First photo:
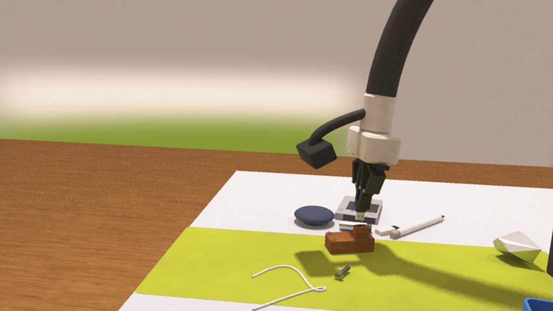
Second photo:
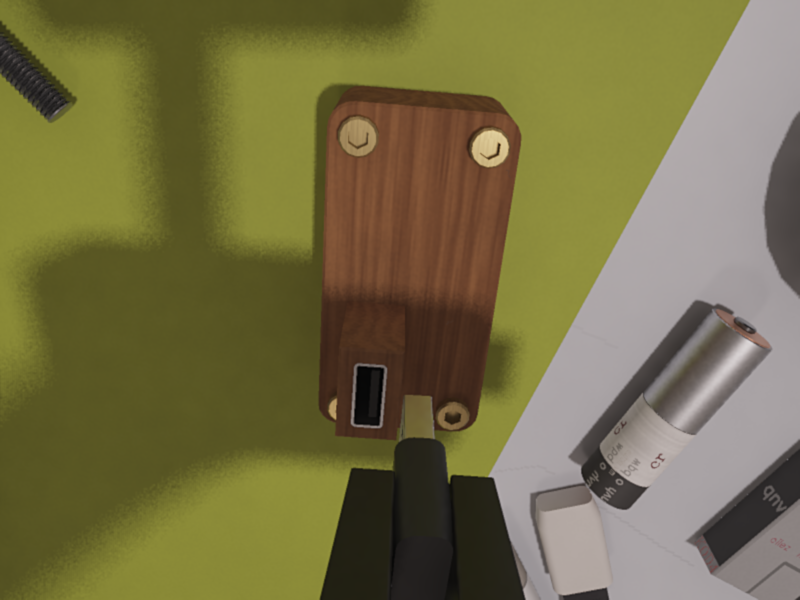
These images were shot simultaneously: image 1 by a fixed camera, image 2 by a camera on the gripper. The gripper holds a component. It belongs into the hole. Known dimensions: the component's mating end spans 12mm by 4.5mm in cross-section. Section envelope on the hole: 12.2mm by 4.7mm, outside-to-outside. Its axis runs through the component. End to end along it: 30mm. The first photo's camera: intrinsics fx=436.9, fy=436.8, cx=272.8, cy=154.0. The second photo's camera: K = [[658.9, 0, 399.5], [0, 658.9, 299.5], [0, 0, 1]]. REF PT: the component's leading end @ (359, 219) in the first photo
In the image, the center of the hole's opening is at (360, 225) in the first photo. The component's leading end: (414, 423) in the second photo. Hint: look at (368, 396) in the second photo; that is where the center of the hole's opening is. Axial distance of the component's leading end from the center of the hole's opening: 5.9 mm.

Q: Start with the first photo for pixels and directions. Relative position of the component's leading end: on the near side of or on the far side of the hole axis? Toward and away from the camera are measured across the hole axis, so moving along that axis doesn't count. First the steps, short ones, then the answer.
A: The first photo: leading end at (359, 219), hole at (360, 225)
The second photo: leading end at (414, 423), hole at (368, 396)
Let g be the gap along the axis, d the offset away from the first photo's camera, and s the offset to the right in the first photo
s ≈ -2.4 mm
In the first photo it looks 8.2 mm out along the axis: 0.93 g + 0.36 d = 8.2
In the second photo it looks 7.9 mm across the axis (right is positive): 0.94 d - 0.35 s = 7.9
Solving: g = 5.9 mm, d = 7.5 mm
So: Far side
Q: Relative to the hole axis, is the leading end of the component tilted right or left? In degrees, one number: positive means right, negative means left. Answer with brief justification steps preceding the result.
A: Leading end at (359, 219)
10 mm back along its center line: (360, 212)
If it were straight, that would be at (360, 212)
The difference has a component of 0.4 px right
At about 0.71 px/mm, that's 0.4 / 0.71 = 0.6 mm
Its back end leans asin(0.6 / 10) = 3° that way, so its leading end points left
So: -3
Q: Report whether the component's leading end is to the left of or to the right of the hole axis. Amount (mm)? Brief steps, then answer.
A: Leading end at (359, 219), hole at (360, 225)
Gap along the axis ≈ 5.9 mm
Pushed straight in, it lands at (359, 223)
Its miss has a component of 1.7 px left
Scale that way ≈ 0.71 px/mm
Offset = 1.7 / 0.71 = 2.4 mm
So: Left, 2.4 mm
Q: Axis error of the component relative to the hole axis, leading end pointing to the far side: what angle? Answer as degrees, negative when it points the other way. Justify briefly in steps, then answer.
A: If it were straight, the component would be seen about 70° from end-on
It's seen about 73° from end-on
Its back end leans 73 - 70 = 3° to the far side, so its leading end points to the near side
So: -3
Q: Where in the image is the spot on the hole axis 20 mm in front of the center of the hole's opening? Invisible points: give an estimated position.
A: (361, 212)
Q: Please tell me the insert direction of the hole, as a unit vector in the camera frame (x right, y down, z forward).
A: [-0.03, 0.98, 0.22]
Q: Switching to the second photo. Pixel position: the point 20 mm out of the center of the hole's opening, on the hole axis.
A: (361, 474)
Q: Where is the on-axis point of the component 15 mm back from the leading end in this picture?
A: (417, 491)
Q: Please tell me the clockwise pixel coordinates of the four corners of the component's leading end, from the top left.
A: (403, 393), (431, 395), (424, 451), (397, 449)
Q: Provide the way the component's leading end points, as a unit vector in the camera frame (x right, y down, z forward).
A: [-0.01, -0.50, 0.87]
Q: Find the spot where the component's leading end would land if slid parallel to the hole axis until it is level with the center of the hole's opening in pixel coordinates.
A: (413, 402)
